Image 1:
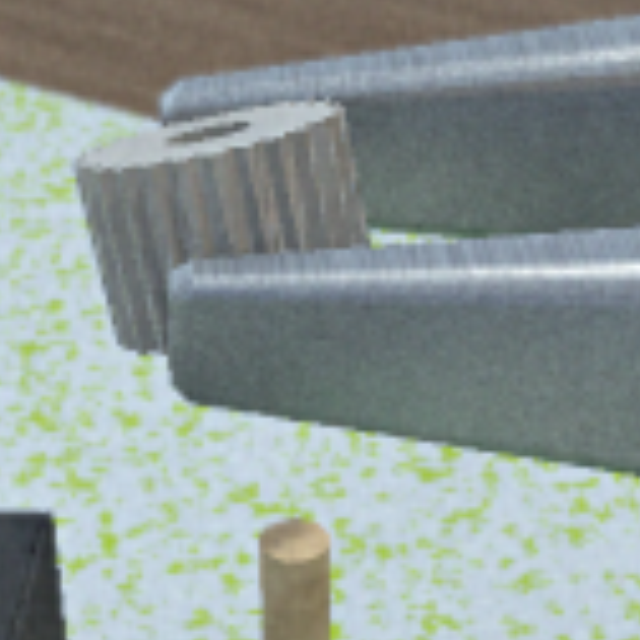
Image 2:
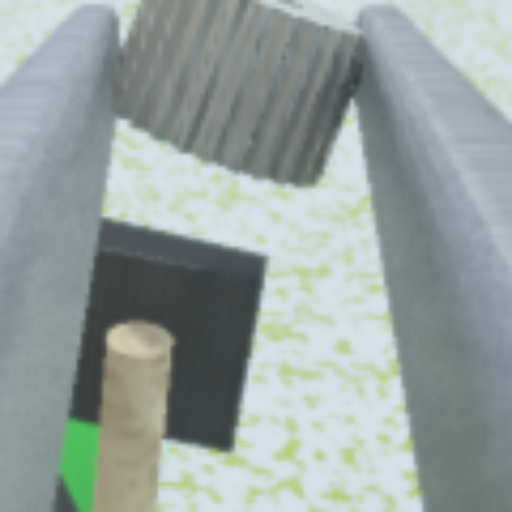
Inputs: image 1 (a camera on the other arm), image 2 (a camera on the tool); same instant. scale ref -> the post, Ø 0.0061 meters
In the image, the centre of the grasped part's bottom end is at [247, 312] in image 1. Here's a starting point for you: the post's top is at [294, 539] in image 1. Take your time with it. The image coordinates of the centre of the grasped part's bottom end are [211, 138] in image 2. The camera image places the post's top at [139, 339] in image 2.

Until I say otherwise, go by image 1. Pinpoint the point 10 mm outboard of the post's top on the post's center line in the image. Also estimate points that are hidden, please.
[292, 440]
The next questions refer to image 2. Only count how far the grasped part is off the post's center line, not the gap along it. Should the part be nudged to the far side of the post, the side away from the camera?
No
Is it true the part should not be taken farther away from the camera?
Yes
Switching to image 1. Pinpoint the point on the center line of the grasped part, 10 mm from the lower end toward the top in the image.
[220, 189]
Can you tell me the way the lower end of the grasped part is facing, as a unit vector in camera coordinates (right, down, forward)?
[0.19, 0.91, 0.38]
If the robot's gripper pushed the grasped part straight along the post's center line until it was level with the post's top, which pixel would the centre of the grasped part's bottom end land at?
[254, 508]
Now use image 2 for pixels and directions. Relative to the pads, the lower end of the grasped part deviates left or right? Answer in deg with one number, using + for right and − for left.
-21
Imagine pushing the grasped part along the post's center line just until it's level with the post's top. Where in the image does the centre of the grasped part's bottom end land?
[192, 326]
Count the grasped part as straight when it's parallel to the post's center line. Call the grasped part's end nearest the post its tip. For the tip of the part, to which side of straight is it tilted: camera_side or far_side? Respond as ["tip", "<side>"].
["tip", "camera_side"]
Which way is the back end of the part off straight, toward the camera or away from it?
Away from the camera, by 10°.
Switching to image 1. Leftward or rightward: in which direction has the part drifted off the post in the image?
Leftward
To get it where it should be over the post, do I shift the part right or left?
right
